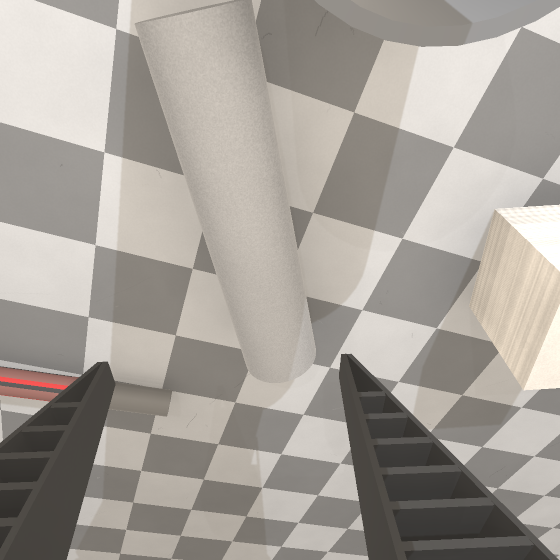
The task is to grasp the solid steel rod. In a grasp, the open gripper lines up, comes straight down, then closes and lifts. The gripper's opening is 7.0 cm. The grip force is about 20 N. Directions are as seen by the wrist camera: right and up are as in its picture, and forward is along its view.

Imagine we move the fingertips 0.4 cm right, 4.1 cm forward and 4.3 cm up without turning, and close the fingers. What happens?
It slips out of the fingers as they lift.
